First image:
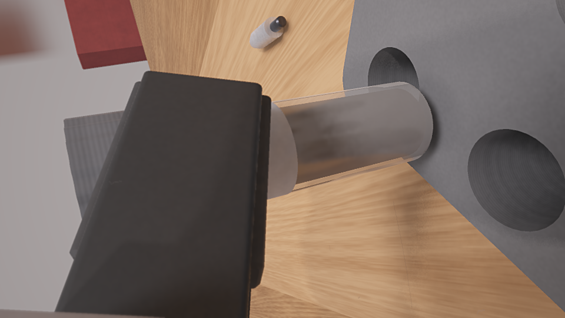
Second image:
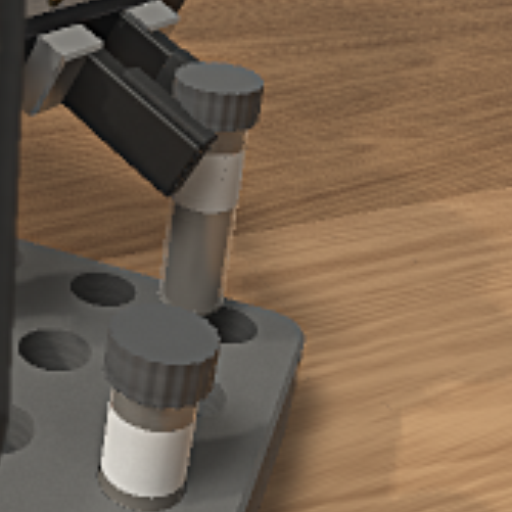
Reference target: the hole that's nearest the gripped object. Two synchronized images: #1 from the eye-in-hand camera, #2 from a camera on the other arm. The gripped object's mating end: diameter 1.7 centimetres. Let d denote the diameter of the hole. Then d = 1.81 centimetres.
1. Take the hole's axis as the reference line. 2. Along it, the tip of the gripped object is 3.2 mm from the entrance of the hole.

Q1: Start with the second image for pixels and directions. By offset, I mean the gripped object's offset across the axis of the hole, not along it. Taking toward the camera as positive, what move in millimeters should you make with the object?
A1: 3.9 mm
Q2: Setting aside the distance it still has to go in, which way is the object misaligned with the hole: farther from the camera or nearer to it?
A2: Farther
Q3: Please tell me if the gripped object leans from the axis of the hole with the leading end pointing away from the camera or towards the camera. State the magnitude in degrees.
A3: 3° away
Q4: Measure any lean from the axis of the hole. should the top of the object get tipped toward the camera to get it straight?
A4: no
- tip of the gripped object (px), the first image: [405, 121]
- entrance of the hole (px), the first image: [391, 87]
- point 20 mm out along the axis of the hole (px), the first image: [315, 103]
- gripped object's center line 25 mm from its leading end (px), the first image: [303, 142]
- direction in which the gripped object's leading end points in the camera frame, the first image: [0.89, -0.20, 0.41]
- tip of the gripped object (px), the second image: [190, 299]
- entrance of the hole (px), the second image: [222, 324]
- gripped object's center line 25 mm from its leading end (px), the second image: [201, 217]
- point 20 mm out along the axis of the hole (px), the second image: [235, 257]
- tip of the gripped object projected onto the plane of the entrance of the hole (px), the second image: [188, 309]
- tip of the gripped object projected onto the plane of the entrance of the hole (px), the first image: [416, 118]
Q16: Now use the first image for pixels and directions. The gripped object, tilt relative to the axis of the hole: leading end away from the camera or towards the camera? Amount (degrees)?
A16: 3° away
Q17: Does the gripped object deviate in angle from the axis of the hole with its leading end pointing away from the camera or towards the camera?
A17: away
